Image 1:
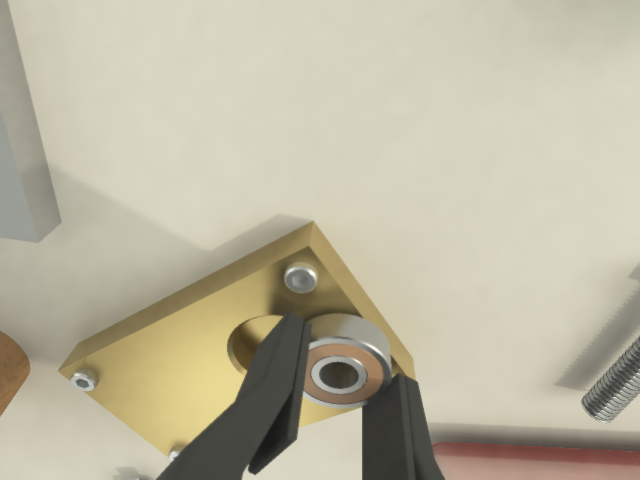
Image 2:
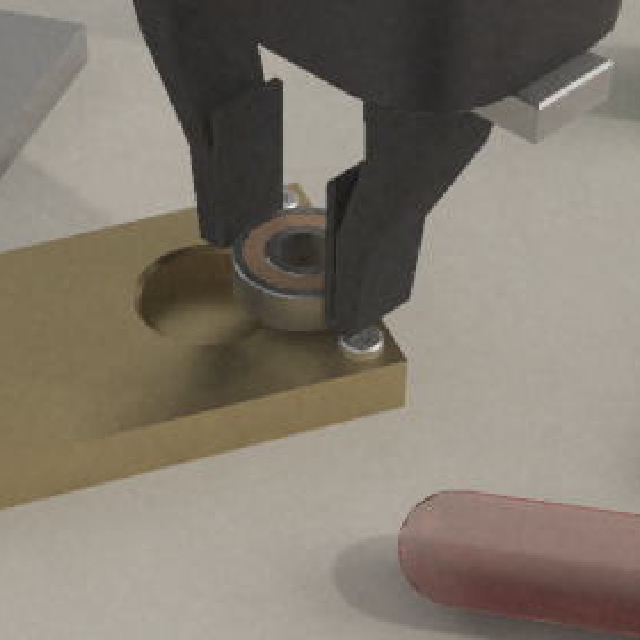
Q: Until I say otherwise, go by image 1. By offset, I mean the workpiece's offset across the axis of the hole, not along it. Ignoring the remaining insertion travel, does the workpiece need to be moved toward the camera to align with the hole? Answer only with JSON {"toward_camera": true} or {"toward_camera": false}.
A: {"toward_camera": false}
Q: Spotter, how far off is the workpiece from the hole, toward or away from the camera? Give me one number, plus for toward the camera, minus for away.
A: +5.4 mm
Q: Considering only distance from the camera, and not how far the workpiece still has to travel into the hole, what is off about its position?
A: It is too close to the camera
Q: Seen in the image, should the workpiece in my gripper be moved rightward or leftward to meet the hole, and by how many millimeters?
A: Leftward, 14.3 mm
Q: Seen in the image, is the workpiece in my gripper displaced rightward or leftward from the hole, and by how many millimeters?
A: Rightward, 14.3 mm
